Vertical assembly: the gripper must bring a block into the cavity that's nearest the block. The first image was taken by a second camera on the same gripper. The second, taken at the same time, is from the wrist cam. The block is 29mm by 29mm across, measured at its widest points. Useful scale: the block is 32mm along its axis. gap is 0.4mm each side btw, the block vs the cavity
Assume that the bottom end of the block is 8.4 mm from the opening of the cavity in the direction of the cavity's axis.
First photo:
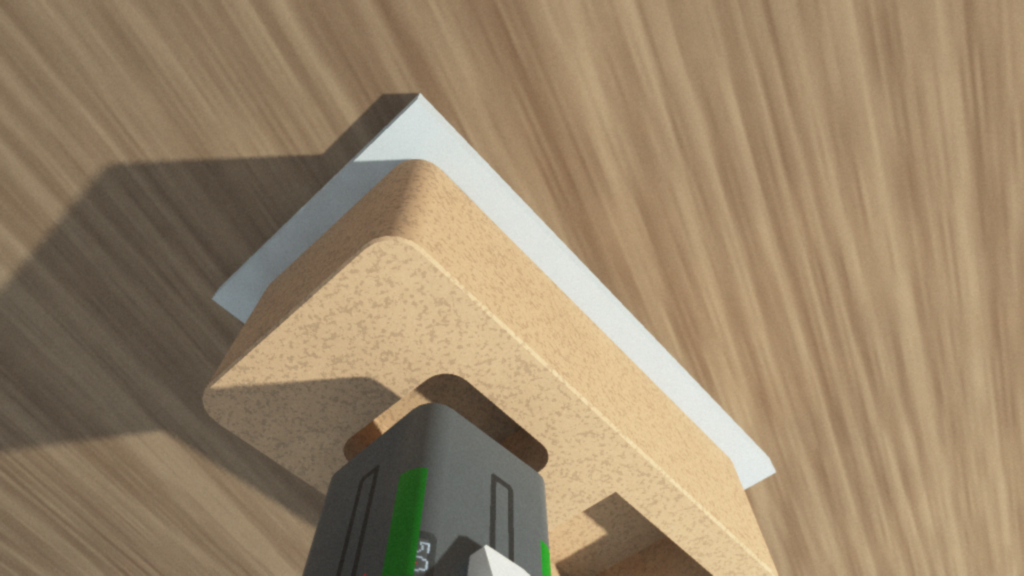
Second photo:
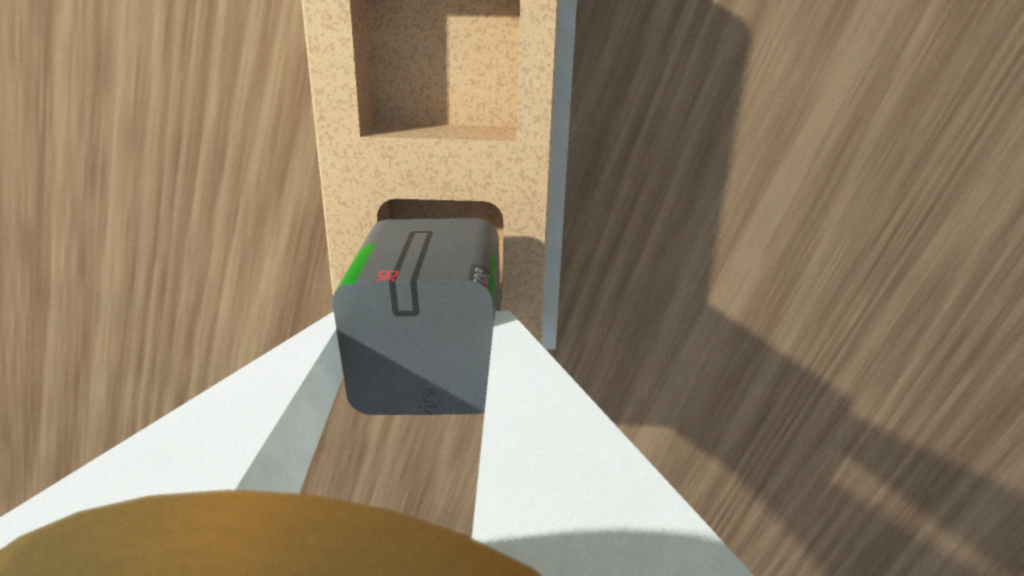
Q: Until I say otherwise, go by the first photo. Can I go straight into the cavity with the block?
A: No. Roll the block 3 deg clockwise, as seen from its tail end. Shift the block 1.0 mm right and 0.9 mm away from the camera. Then guide it straight in.
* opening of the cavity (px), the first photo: (446, 455)
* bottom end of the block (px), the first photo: (437, 485)
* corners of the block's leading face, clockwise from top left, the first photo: (319, 485), (431, 393), (555, 485), (442, 562)
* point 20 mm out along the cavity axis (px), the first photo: (437, 545)
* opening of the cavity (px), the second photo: (441, 258)
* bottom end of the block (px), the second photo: (437, 278)
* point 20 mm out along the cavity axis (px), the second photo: (430, 295)
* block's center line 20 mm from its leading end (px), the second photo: (425, 320)
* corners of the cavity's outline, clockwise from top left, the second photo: (375, 198), (503, 201), (501, 315), (383, 311)
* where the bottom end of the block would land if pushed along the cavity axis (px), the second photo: (441, 263)
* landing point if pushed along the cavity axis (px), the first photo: (441, 451)
